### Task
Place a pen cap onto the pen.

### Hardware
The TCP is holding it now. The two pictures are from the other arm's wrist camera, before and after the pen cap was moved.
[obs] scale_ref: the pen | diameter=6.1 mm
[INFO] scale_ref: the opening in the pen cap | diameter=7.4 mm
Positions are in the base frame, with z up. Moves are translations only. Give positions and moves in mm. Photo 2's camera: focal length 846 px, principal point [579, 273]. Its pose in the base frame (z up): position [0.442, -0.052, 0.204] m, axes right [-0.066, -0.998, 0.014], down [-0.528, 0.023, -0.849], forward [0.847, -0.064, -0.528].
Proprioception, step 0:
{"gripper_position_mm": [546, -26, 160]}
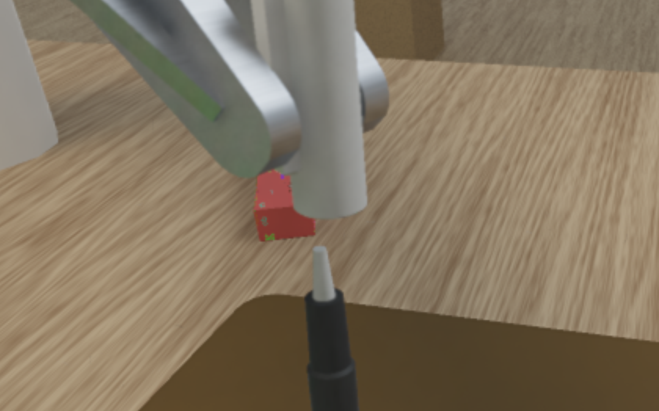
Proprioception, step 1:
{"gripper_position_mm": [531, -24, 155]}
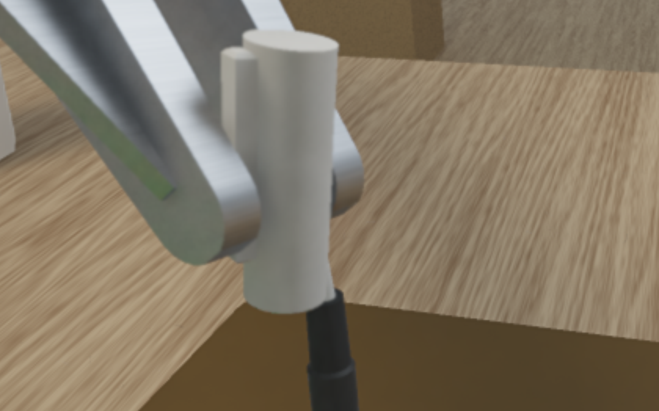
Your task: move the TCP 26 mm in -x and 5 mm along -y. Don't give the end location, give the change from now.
[-26, -5, 0]

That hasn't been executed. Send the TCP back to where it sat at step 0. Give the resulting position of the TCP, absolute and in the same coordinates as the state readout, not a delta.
[546, -26, 160]
